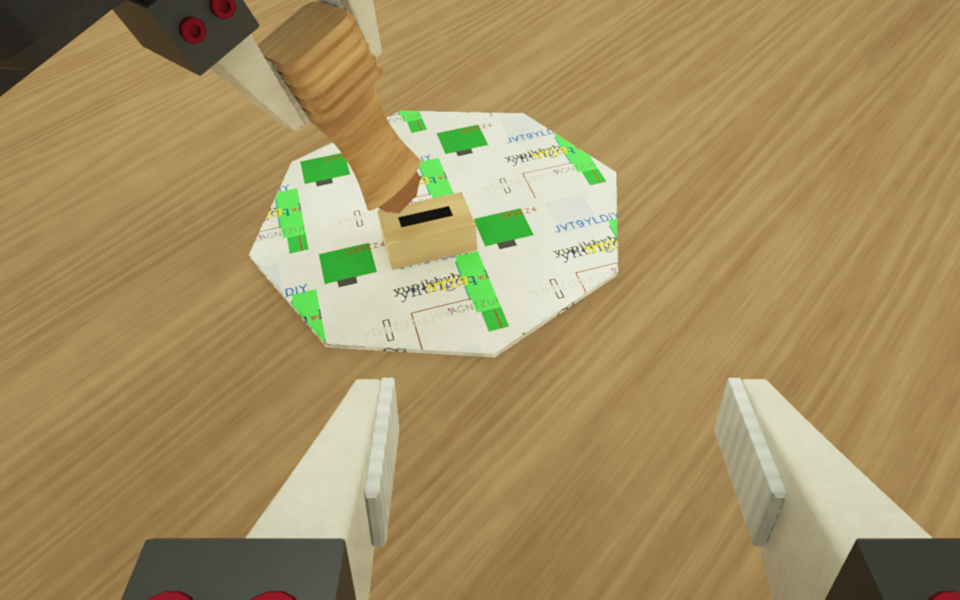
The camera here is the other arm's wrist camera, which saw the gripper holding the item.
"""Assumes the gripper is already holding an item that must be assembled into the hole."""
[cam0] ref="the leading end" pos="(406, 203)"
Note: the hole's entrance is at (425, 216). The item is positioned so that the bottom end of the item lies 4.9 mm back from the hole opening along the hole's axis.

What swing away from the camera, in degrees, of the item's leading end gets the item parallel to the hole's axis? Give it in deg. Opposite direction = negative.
-2
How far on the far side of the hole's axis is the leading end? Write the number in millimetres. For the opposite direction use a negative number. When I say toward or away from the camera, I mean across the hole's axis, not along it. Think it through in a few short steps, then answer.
Leading end at (406, 203), hole at (425, 216)
Gap along the axis ≈ 4.9 mm
Pushed straight in, it lands at (408, 215)
Its miss has a component of 3.0 px away from the camera
Scale that way ≈ 2.14 px/mm
Offset = 3.0 / 2.14 = 1.4 mm
So: 1.4
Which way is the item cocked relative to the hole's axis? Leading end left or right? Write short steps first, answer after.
Leading end at (406, 203)
50 mm back along its center line: (324, 69)
If it were straight, that would be at (381, 50)
The difference has a component of 59.5 px left
At about 4.02 px/mm, that's 59.5 / 4.02 = 14.8 mm
Its top leans asin(14.8 / 50) = 17° that way, so its leading end points right
So: right
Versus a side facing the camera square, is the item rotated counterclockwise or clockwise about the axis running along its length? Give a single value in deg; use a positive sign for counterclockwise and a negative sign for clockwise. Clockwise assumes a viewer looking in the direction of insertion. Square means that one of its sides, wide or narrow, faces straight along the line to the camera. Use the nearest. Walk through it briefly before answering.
Across its leading end, its midline runs from (397, 212) to (414, 194)
Square to the camera, that would run from (395, 210) to (417, 196)
So it's rolled about 20° counterclockwise
So: 20
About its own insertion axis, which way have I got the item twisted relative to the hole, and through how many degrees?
Counterclockwise, through 28 degrees.
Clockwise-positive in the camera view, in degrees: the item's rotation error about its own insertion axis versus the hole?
-28°
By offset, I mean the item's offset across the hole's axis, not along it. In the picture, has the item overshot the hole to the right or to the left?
It has overshot to the left.
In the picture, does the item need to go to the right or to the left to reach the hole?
It needs to go to the right.
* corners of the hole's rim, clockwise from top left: (397, 217), (449, 205), (453, 215), (401, 227)
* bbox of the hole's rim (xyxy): [397, 205, 453, 227]
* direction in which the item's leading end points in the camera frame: [0.33, 0.57, 0.75]
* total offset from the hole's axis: 5.4 mm
